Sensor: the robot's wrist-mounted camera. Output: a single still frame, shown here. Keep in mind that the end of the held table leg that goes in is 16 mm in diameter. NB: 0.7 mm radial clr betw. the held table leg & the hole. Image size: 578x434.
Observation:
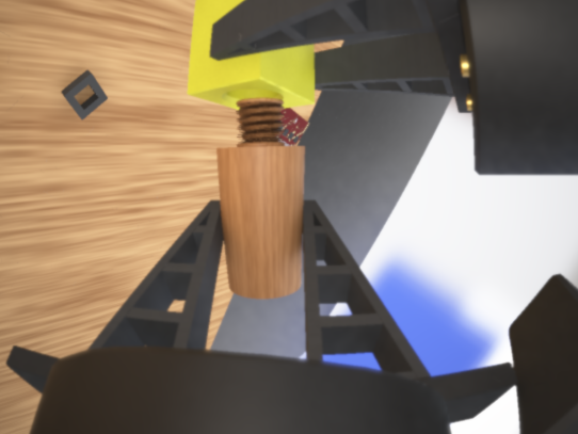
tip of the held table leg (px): (260, 101)
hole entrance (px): (252, 97)
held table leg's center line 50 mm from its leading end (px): (263, 254)
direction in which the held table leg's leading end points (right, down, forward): [-0.02, -1.00, -0.09]
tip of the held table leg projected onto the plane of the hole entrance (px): (260, 94)
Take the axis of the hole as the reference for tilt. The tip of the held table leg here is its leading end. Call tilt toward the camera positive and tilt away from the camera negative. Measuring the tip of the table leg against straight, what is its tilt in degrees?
+7°
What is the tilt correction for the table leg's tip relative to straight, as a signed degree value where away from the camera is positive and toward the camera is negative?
+7°
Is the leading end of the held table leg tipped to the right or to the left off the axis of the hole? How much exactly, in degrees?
left, 1°
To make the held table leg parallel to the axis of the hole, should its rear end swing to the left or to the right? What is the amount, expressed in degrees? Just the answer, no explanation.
left, 1°
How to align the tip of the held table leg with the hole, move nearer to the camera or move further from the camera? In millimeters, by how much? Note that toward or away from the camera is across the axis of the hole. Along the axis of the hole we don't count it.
further, 4 mm
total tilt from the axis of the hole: 7°
